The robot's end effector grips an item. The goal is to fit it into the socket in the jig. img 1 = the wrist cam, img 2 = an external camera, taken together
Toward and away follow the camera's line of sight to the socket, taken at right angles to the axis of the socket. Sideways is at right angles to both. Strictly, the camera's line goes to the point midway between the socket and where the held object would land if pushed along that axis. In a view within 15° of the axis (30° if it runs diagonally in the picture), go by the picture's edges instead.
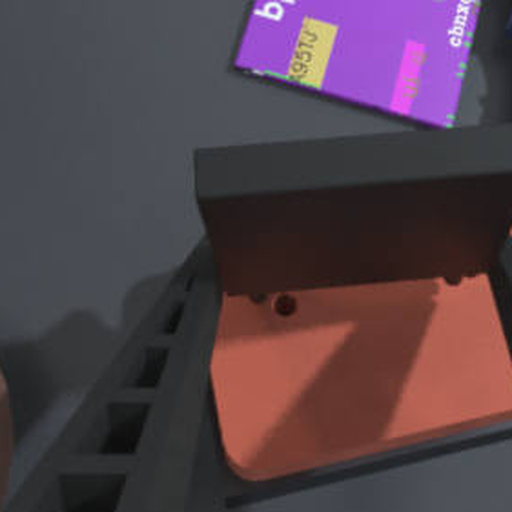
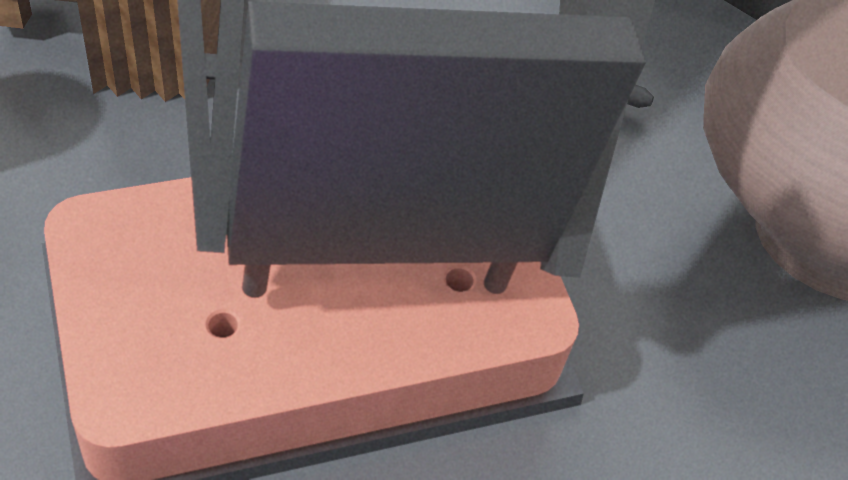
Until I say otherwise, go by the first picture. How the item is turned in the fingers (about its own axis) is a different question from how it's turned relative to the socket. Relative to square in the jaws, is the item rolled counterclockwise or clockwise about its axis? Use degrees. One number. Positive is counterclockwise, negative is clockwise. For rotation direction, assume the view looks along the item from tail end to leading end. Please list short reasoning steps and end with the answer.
Across its leading end, its midline runs from (248, 296) to (461, 277)
Square in the fingers, that would run from (248, 286) to (462, 286)
So it's rolled about 5° counterclockwise
=> 5
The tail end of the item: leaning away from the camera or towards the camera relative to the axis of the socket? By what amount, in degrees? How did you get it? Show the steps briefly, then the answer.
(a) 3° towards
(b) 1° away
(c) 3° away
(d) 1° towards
Leading end at (355, 286)
50 mm back along its center line: (363, 193)
If it were straight, that would be at (387, 190)
The difference has a component of 11.5 px towards the camera
At about 5.17 px/mm, that's 11.5 / 5.17 = 2.2 mm
Its tail end leans asin(2.2 / 50) = 3° that way, so its leading end points away from the camera
=> a
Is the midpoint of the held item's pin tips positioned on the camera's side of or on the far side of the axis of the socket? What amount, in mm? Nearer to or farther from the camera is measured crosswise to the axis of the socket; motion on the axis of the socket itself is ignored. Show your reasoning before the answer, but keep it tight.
The first picture: leading end at (355, 286), socket at (379, 285)
The second picture: leading end at (377, 287), socket at (344, 300)
Let g be the gap along the axis, d the offset away from the first picture's camera, and s the offset to the right in the first picture
s ≈ -4.9 mm
In the first picture it looks -2.2 mm out along the axis: 0.36 g + 0.93 d + 0.03 s = -2.2
In the second picture it looks 2.9 mm out along the axis: 0.53 g - 0.82 d + 0.21 s = 2.9
Solving: g = 2.5 mm, d = -3.2 mm
=> Camera's side, 3.2 mm
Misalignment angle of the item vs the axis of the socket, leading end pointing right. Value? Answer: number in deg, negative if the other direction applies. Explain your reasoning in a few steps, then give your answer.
Leading end at (355, 286)
50 mm back along its center line: (363, 193)
If it were straight, that would be at (387, 190)
The difference has a component of 21.6 px left
At about 5.78 px/mm, that's 21.6 / 5.78 = 3.7 mm
Its tail end leans asin(3.7 / 50) = 4° that way, so its leading end points right
=> 4
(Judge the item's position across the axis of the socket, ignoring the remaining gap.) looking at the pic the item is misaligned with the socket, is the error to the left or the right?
to the left
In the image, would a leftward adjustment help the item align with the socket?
No
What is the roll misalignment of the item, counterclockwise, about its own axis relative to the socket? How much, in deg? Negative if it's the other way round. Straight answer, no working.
-8
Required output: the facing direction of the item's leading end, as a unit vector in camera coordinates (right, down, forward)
[0.00, 0.47, 0.88]
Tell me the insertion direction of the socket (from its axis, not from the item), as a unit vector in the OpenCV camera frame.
[-0.09, 0.48, 0.87]
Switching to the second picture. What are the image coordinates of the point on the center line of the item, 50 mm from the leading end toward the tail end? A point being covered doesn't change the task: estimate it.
(432, 98)
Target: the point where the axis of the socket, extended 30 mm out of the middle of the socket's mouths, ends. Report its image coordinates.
(354, 200)
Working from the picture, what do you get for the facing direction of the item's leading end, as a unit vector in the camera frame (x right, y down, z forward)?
[-0.19, 0.58, 0.79]
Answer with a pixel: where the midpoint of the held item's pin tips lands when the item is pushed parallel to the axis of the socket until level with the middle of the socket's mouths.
(376, 295)
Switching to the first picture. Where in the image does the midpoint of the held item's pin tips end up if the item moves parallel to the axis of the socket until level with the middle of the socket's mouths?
(354, 290)
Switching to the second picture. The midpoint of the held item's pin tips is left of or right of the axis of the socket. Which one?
Right
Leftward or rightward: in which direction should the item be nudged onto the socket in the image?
Leftward
